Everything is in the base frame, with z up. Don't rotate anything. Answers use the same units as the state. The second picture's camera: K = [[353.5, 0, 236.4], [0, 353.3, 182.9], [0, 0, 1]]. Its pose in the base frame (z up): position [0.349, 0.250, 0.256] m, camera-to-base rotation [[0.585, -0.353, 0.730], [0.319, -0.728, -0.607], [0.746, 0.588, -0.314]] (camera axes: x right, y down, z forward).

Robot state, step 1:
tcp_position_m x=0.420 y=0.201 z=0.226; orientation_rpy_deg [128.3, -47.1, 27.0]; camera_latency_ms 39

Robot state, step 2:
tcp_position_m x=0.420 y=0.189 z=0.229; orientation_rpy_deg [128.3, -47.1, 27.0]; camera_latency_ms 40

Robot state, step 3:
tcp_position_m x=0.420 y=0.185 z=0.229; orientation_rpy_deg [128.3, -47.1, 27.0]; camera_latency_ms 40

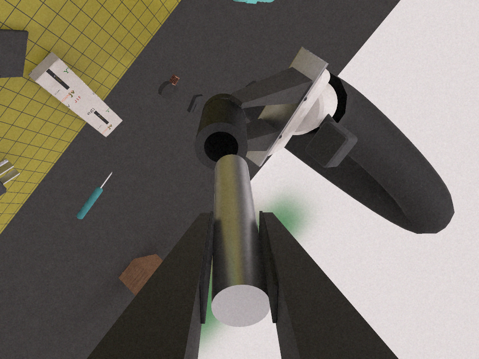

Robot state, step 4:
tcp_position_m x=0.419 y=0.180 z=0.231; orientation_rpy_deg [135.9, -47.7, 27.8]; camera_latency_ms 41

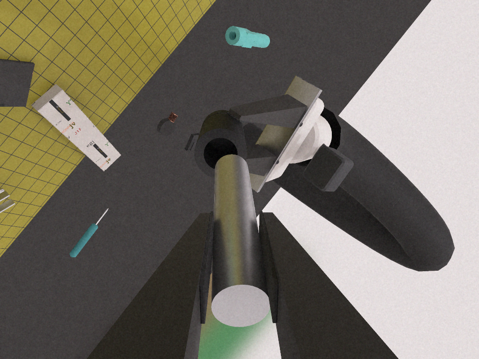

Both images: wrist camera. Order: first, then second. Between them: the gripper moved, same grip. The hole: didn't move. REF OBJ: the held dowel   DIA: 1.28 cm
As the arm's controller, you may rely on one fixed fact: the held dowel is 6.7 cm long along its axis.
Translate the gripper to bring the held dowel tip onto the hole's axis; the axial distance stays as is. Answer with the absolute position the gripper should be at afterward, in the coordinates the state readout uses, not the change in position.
x=0.416 y=0.178 z=0.228
